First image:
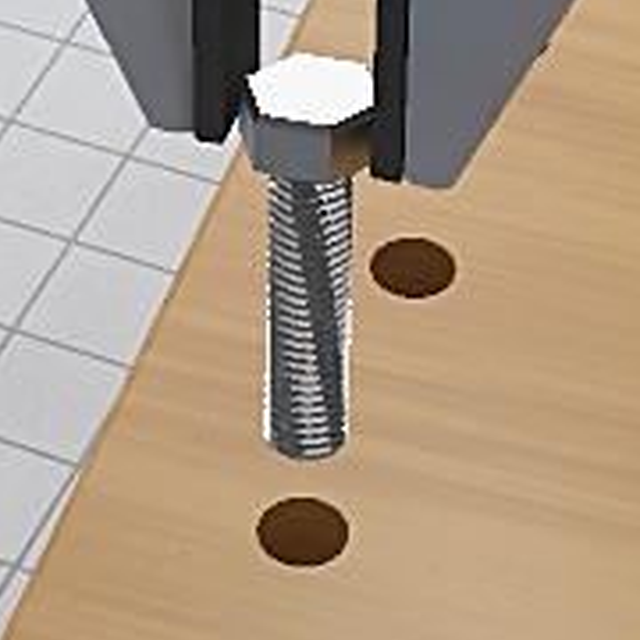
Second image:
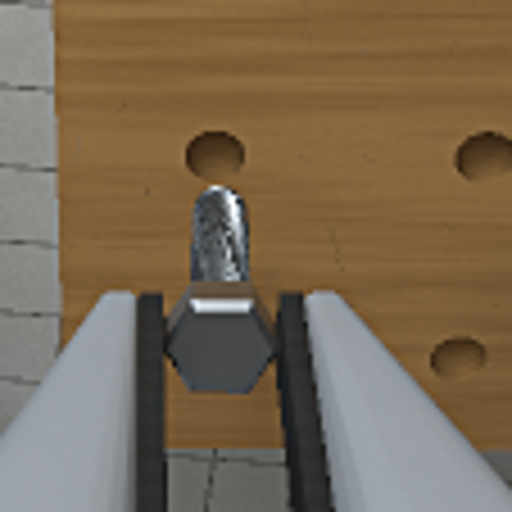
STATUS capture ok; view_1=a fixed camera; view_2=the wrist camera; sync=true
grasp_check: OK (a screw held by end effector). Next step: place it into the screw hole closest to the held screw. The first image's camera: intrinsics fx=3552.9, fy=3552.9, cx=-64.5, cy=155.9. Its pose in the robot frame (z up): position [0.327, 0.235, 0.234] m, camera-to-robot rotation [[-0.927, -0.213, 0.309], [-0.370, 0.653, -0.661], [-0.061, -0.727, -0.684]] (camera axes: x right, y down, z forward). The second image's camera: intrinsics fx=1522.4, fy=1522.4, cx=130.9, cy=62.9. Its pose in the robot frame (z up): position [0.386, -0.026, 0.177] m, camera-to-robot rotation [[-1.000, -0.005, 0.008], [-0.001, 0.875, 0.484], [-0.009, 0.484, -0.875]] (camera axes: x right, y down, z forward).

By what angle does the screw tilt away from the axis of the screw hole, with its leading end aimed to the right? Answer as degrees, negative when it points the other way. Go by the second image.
2
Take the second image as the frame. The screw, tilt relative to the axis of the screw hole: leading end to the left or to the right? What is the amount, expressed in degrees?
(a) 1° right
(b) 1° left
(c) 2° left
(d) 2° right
d
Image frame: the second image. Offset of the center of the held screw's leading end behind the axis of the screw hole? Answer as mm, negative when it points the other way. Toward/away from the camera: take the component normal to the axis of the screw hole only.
0.2
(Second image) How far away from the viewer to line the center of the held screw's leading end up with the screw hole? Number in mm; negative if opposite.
-0.2
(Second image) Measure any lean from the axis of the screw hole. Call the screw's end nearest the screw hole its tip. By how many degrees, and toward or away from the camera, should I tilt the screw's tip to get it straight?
10 degrees, toward the camera.
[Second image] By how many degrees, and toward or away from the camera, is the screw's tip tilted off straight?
10 degrees, away from the camera.
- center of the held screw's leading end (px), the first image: (305, 437)
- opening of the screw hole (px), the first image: (302, 532)
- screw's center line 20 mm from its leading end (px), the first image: (310, 210)
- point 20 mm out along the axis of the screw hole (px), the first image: (305, 348)
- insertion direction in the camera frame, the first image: [0.06, 0.73, 0.68]
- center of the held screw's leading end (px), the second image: (220, 210)
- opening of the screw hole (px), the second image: (214, 156)
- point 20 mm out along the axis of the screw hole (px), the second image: (222, 260)
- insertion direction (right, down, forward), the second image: [0.01, -0.48, 0.88]
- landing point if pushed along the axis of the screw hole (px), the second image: (216, 157)
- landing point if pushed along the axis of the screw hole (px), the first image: (304, 534)
